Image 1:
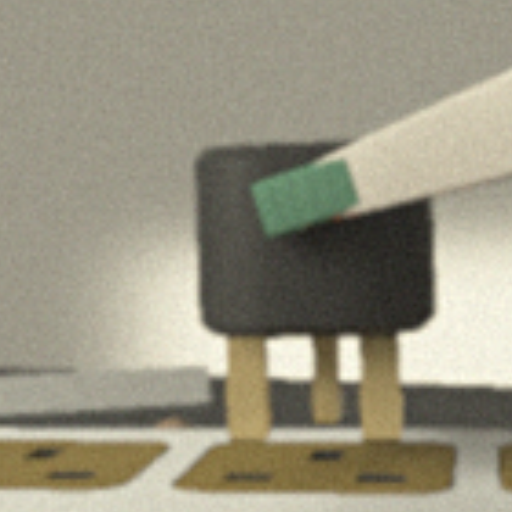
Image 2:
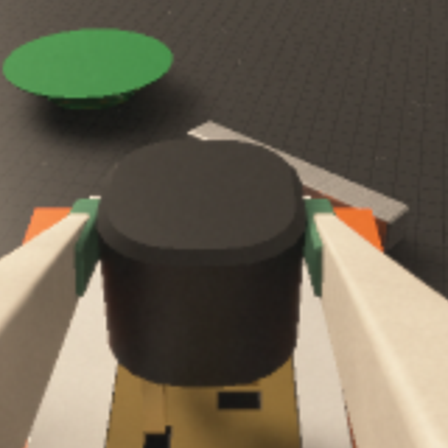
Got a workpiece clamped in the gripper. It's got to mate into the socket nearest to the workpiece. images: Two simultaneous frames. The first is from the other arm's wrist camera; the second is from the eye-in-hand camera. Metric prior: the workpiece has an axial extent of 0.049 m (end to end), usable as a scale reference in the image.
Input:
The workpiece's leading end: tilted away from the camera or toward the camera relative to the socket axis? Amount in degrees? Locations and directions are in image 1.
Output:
Toward, 0.2 deg
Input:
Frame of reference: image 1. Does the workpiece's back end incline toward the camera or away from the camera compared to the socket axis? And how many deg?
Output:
Away, 0.2 deg
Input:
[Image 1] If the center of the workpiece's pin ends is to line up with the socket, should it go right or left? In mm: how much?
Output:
Left, 0.4 mm
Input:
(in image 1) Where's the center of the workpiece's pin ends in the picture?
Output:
(322, 428)
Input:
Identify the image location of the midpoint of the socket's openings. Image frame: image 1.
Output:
(321, 464)
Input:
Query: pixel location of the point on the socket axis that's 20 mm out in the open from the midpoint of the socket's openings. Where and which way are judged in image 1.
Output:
(317, 347)
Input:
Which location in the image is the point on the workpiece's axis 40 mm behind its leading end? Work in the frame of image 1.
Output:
(315, 195)
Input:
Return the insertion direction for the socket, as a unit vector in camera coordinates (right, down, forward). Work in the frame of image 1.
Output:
[0.03, 1.00, -0.03]
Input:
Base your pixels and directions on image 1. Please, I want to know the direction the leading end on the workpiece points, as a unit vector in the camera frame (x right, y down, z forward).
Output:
[0.03, 1.00, -0.03]
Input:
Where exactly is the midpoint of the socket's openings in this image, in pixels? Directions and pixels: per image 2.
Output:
(204, 399)
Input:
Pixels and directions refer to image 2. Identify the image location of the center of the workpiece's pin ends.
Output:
(204, 381)
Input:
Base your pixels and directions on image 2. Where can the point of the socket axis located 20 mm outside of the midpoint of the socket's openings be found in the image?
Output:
(203, 331)
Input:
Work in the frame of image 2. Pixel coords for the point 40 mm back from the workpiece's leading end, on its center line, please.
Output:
(202, 227)
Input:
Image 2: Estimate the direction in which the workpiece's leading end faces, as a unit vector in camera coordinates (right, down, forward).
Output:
[0.00, 0.84, 0.55]
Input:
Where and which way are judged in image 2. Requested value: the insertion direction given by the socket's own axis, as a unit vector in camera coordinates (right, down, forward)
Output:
[0.00, 0.84, 0.55]
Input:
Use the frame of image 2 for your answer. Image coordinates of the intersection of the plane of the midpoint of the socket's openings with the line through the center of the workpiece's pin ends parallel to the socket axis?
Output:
(205, 401)
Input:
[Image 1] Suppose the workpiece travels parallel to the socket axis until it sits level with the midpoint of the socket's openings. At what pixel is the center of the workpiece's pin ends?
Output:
(324, 464)
